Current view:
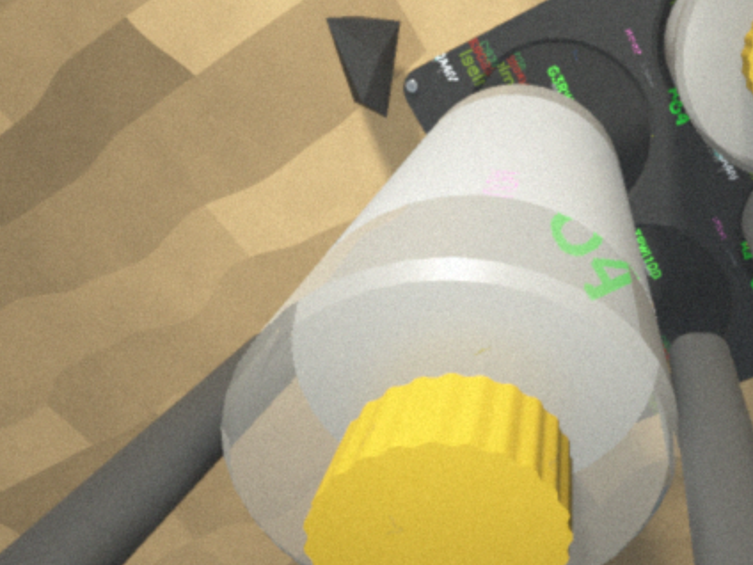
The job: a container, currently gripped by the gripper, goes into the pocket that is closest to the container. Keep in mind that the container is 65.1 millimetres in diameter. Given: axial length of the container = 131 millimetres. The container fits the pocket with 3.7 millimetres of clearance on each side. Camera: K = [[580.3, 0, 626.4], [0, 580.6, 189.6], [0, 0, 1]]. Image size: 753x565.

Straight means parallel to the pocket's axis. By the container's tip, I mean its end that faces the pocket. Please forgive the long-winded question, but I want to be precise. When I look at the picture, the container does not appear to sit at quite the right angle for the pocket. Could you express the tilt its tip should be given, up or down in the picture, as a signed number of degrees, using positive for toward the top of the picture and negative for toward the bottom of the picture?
-5°
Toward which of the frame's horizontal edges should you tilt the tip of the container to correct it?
Toward the bottom edge
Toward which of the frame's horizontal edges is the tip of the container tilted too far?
Toward the top edge
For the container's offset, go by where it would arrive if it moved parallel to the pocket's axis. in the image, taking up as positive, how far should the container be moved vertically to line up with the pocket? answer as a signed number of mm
+7 mm
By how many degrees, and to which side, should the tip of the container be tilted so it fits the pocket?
7° to the right
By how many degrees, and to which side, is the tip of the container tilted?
7° to the left
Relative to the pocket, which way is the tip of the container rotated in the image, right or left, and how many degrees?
Left, 7 degrees
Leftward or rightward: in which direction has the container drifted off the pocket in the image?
Leftward
